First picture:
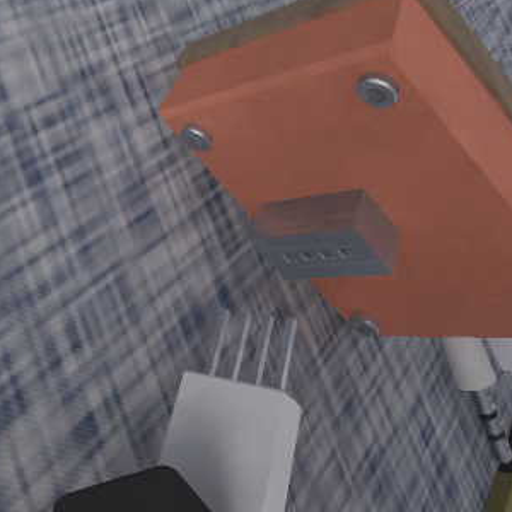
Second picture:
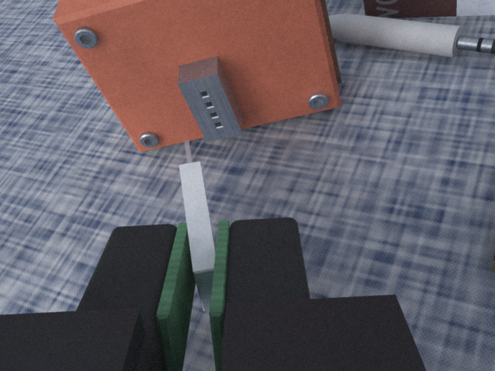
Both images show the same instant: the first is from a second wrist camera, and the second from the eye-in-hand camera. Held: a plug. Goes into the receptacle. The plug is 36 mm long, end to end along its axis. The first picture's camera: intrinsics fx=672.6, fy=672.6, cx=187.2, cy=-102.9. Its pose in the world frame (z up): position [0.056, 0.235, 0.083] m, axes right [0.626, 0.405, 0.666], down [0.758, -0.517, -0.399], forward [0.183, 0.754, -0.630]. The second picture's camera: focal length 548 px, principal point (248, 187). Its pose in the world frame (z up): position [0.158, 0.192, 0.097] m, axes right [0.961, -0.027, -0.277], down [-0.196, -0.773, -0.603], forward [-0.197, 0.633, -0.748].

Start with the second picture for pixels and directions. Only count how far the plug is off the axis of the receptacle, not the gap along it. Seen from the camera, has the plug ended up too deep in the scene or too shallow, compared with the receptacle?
Too deep
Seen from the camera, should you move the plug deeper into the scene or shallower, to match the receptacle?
Shallower
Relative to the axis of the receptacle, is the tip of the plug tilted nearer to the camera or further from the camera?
Further
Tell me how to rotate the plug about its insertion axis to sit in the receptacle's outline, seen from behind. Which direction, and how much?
Counterclockwise, 13 degrees
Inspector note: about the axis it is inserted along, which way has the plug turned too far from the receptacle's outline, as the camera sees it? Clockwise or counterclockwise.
clockwise
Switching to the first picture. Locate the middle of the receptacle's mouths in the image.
(316, 256)
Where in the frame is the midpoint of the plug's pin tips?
(257, 314)
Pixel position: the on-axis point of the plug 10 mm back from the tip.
(238, 400)
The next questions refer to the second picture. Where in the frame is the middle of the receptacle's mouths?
(211, 110)
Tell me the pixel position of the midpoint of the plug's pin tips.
(189, 157)
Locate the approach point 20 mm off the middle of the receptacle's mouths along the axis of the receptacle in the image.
(210, 172)
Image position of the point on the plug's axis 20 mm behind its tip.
(200, 225)
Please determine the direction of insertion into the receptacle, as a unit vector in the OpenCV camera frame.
[-0.03, -0.77, 0.63]
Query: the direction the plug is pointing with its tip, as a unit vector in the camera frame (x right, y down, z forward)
[-0.18, -0.75, 0.64]
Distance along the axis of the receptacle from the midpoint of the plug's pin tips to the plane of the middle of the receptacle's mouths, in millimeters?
12.6 mm
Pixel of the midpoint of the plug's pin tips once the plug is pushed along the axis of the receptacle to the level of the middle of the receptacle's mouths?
(192, 120)
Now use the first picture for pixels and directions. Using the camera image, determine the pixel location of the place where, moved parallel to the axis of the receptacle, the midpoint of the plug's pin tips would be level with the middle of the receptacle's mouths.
(285, 231)
